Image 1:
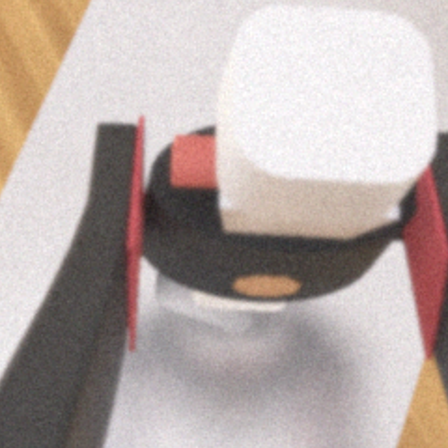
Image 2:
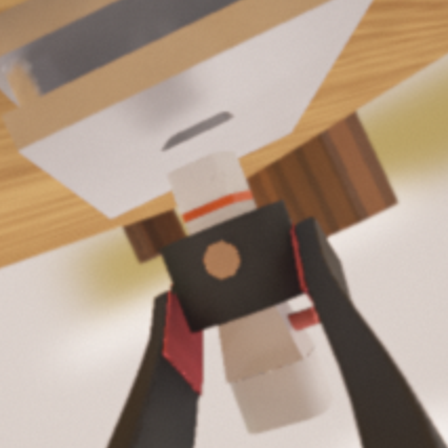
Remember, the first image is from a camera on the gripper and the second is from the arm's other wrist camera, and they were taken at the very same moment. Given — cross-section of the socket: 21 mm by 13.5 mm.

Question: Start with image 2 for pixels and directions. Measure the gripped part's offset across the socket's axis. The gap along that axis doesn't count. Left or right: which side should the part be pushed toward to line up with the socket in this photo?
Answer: right
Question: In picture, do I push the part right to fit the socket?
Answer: Yes
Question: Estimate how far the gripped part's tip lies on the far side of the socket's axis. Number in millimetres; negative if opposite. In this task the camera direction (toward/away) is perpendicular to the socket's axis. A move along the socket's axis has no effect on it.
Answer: -0.5
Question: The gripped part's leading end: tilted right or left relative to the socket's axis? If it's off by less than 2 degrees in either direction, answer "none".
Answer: right
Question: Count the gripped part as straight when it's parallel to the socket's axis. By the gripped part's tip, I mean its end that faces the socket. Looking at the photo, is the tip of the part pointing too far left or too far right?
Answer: It's pointing too far right.
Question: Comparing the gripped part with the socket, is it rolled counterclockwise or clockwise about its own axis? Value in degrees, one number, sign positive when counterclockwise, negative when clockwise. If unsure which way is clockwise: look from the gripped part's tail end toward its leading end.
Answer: 19
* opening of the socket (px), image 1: (212, 281)
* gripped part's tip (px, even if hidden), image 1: (239, 275)
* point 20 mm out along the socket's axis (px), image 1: (220, 238)
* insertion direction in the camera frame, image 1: [-0.02, 0.38, 0.93]
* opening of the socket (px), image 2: (197, 129)
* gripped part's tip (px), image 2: (196, 164)
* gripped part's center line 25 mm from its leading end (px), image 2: (231, 257)
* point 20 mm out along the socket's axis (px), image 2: (231, 202)
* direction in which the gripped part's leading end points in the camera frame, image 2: [-0.35, -0.93, 0.00]
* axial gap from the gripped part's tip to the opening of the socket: 7.6 mm
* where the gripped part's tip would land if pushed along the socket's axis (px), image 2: (183, 136)
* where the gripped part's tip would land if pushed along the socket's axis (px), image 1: (236, 290)
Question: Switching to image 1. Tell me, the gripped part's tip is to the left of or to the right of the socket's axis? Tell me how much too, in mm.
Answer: 3.9 mm right
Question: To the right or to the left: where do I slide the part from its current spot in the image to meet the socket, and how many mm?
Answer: To the left, 3.9 mm
